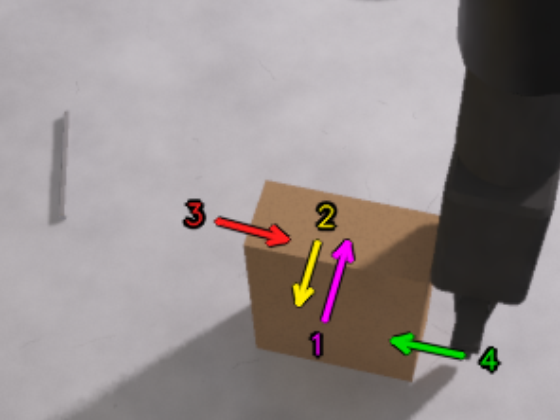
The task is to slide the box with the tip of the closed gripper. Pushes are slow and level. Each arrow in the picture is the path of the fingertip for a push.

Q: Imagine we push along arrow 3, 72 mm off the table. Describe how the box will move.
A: It slides along with almost no turn.
